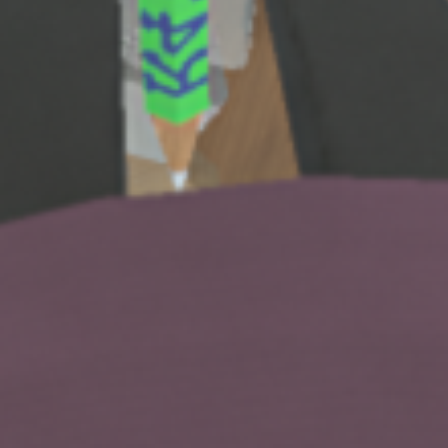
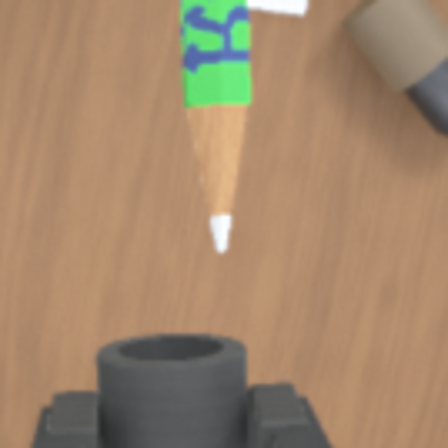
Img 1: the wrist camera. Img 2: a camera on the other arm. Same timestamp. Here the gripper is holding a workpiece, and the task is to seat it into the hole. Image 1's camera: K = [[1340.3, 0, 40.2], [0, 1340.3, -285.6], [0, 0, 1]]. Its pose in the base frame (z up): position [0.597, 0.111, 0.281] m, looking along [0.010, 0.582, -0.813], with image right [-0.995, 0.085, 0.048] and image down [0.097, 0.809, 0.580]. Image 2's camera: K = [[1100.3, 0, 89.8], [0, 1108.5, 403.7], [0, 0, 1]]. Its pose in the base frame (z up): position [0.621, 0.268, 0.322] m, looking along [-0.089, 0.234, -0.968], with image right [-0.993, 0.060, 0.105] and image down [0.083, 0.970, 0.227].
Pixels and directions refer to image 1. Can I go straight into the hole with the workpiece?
Not yet. Tilt the workpiece's tail end 2.7° toward the viewer, pivoting on its leading end. Move the workpiece 8.9 mm to the left and 8.4 mm toward the viewer. Then guide it straight in.
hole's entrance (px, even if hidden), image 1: [124, 284]
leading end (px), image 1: [178, 185]
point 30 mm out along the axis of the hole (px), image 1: [114, 167]
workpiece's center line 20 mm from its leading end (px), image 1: [175, 97]
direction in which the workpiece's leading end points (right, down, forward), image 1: [0.08, 0.82, 0.57]
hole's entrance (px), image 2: [170, 348]
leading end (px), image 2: [220, 251]
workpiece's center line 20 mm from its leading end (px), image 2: [216, 110]
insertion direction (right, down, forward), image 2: [0.06, 0.96, 0.26]
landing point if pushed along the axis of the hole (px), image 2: [222, 332]
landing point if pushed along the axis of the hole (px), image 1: [180, 231]
